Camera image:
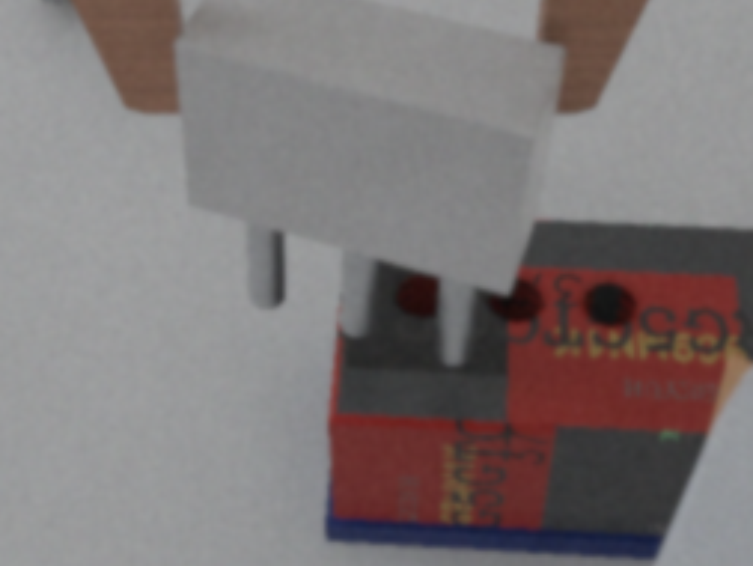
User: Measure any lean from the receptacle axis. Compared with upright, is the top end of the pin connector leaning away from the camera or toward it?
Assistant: away

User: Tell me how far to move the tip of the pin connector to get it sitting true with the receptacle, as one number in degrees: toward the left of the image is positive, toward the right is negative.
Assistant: -3°

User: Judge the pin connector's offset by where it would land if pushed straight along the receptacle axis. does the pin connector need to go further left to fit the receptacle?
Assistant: no

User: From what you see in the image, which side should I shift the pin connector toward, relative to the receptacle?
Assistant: The right

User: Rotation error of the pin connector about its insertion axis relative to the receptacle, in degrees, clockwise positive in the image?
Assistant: +15

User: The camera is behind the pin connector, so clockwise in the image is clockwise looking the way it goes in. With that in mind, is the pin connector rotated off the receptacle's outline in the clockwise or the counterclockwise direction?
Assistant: It's rotated off in the clockwise direction.

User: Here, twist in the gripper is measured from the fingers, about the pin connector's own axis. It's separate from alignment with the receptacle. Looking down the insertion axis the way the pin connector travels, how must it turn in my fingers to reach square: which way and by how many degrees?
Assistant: Counterclockwise, 19 degrees

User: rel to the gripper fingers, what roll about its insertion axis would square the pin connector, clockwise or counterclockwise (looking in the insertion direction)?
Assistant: counterclockwise

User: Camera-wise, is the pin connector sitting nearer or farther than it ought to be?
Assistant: nearer

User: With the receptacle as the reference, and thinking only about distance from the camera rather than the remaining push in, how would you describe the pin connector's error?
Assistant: Closer to the camera than the target
